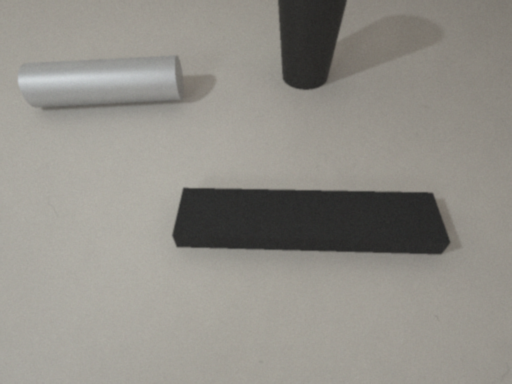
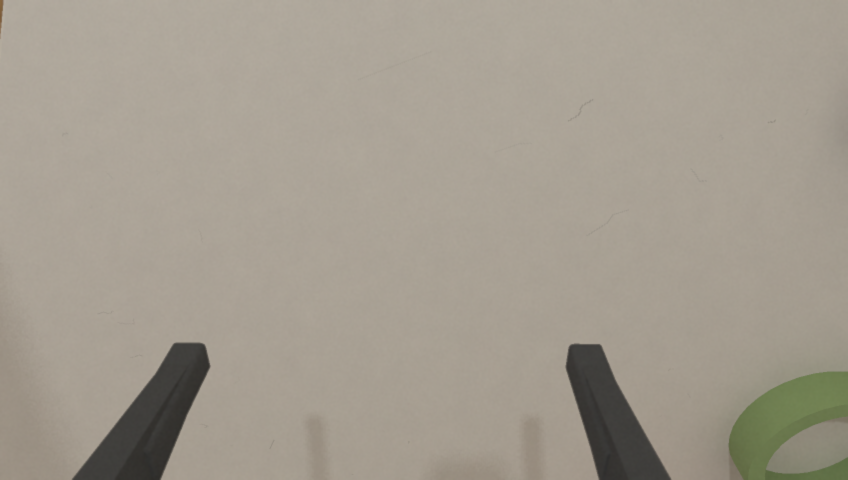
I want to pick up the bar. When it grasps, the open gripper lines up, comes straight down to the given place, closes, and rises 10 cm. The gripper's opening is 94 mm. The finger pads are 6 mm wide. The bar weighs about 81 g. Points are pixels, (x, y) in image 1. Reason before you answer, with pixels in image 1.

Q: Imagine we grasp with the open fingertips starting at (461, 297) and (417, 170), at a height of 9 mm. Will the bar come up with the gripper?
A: Way in: clear.
The fingers overlap it by 5 mm from their tips.
Width at the pads: 37 mm
Once gripped, the pads press on it head-on.
Weight: about 81 g
Center of mass: (306, 219), 82 mm horizontally from the middle of where it's gripped
The pads can hold that.
Answer: Yes.
